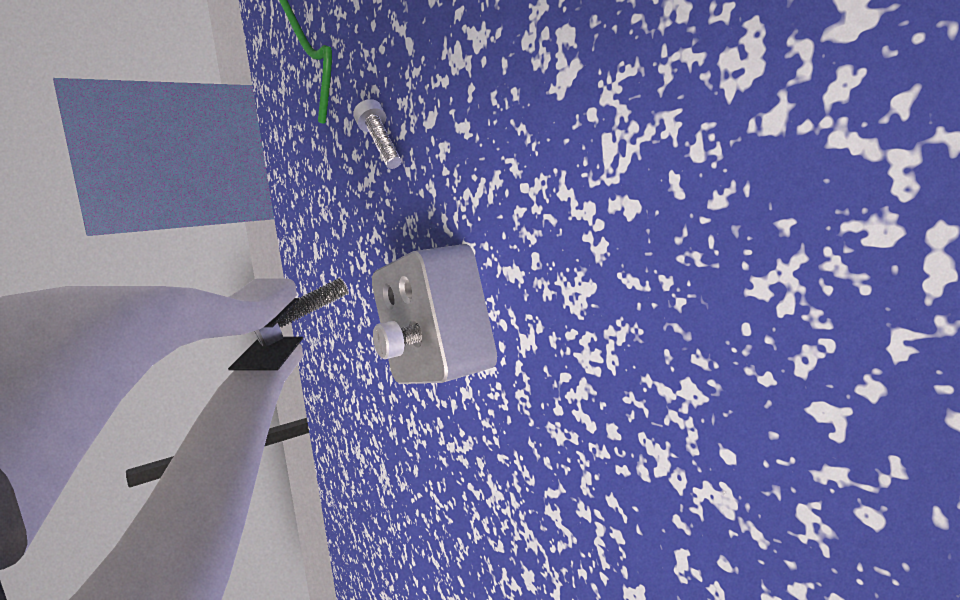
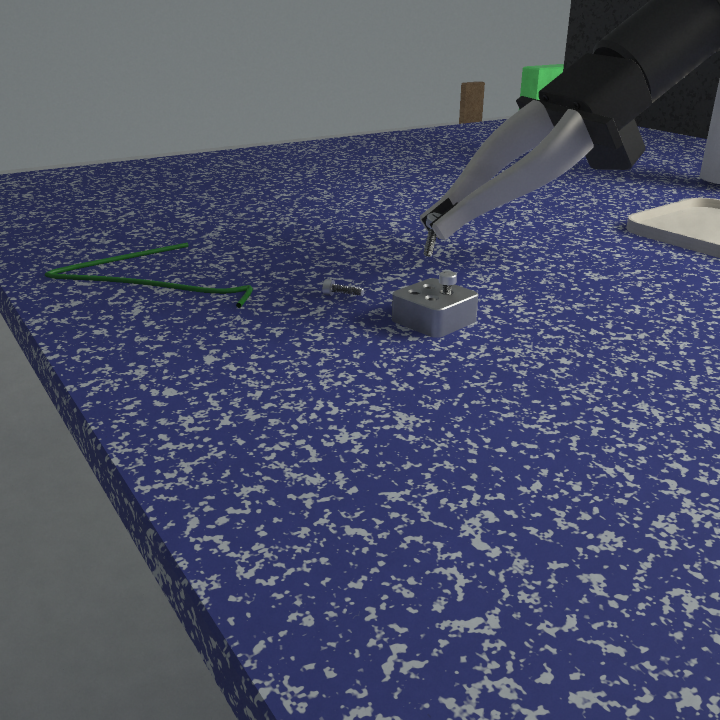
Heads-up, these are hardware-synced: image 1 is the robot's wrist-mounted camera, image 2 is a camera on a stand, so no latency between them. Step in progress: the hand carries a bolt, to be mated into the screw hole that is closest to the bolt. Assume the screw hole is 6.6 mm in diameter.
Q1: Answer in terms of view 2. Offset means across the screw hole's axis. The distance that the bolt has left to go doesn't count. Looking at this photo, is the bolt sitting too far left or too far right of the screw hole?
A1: It's sitting too far left.

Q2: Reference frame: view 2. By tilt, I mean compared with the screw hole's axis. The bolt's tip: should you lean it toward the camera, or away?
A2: toward

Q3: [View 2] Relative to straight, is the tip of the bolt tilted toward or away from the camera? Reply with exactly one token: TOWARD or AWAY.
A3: AWAY

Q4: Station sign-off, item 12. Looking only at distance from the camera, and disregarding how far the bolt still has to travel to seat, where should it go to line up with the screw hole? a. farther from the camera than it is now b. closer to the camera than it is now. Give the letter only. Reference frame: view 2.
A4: b

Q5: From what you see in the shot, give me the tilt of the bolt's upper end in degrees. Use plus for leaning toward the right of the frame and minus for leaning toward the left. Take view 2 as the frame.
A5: 9°

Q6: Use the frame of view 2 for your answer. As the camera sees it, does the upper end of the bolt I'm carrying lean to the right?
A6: Yes

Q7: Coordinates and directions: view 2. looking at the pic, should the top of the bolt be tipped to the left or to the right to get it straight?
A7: left
